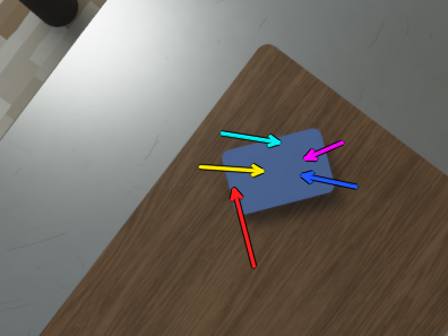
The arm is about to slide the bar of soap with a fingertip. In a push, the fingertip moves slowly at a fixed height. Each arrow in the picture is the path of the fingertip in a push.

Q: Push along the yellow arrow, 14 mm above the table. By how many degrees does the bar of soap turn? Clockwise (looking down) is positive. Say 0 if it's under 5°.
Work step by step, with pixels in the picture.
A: The push goes from (200, 166) to (261, 171).
In the picture, it goes mostly right.
The center of mass is at (276, 171).
The push's line passes through the center of mass.
Pushing right, through the center of mass, slides it with almost no turn.
Answer: 0
